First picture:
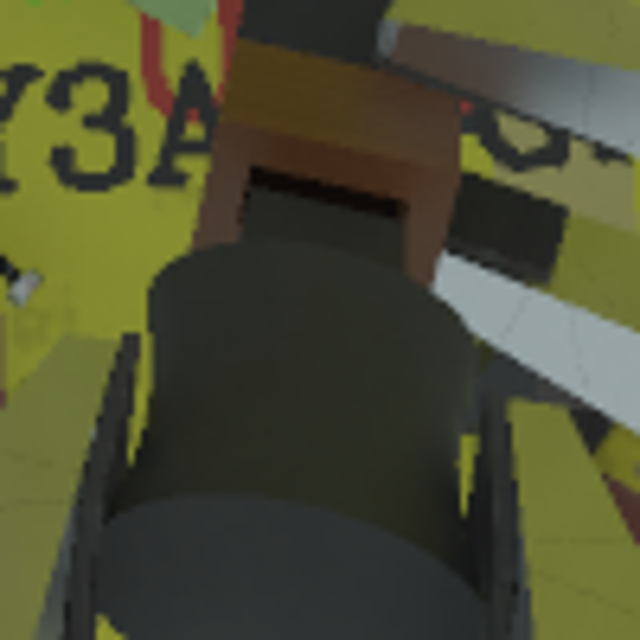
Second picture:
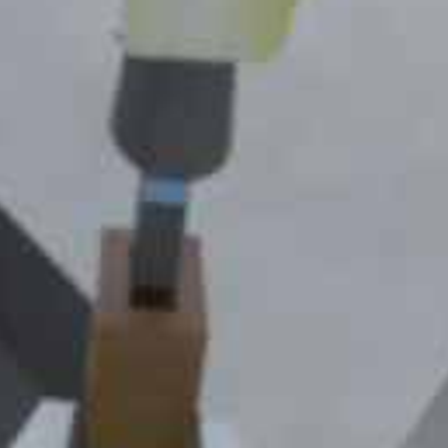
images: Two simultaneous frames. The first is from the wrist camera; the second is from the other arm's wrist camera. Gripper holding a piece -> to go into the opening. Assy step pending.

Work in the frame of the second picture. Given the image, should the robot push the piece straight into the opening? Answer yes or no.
Yes. It's lined up and straight, so push it straight in.
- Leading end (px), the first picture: (322, 229)
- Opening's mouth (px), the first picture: (324, 212)
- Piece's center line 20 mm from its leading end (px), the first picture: (308, 375)
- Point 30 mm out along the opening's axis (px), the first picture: (302, 440)
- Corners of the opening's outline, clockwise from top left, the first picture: (251, 164), (411, 201), (396, 260), (237, 223)
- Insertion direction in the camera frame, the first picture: [0.09, -0.24, 0.97]
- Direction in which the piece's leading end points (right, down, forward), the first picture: [0.09, -0.24, 0.97]
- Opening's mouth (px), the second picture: (152, 276)
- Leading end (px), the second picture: (154, 255)
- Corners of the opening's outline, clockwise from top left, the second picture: (129, 243), (173, 247), (177, 312), (129, 308)
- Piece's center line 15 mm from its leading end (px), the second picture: (171, 122)
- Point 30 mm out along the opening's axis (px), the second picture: (188, 1)
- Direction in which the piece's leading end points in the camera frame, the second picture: [-0.09, 0.92, 0.38]
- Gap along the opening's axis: 2.4 mm
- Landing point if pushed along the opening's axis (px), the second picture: (151, 276)
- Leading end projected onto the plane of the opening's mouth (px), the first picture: (323, 214)
